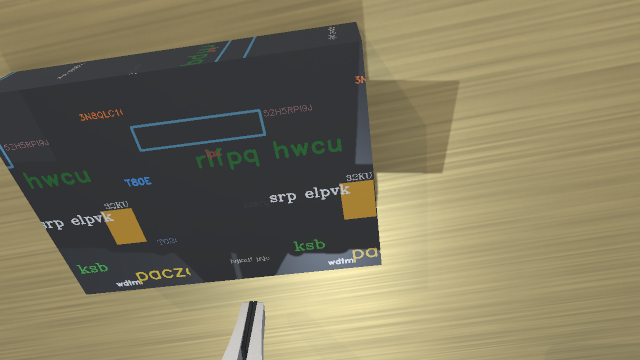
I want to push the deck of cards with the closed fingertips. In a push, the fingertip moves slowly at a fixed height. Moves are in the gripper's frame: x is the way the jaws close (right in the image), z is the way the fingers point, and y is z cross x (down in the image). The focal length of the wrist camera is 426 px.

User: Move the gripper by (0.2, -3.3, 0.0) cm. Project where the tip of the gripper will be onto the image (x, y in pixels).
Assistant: (252, 228)

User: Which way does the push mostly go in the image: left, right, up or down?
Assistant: up

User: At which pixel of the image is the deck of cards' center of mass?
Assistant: (206, 173)

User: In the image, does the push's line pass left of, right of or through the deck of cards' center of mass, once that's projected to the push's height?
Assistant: Right of it

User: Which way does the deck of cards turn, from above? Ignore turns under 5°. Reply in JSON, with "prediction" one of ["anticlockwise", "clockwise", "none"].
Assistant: {"prediction": "anticlockwise"}
